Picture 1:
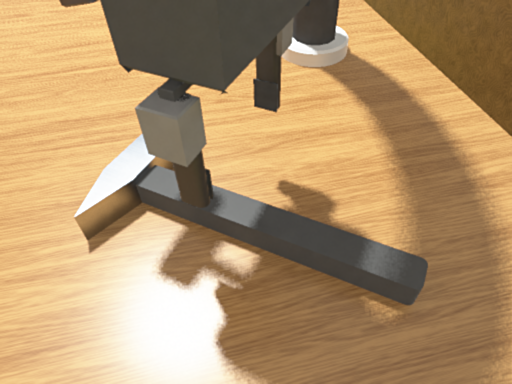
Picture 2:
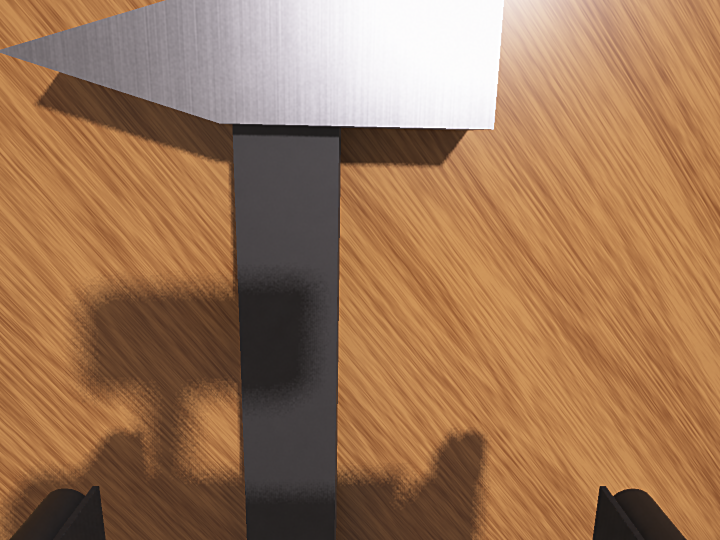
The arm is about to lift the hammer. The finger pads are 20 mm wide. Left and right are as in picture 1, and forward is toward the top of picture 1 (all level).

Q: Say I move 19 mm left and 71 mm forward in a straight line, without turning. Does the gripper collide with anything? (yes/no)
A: no
